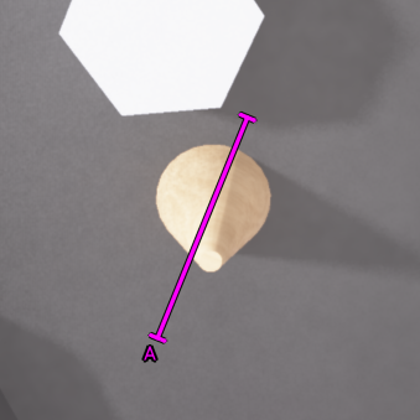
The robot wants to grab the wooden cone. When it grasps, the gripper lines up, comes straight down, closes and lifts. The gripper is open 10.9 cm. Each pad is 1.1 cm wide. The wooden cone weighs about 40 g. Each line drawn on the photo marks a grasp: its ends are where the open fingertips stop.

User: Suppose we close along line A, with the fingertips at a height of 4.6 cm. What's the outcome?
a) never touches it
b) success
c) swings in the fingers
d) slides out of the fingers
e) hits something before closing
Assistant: b
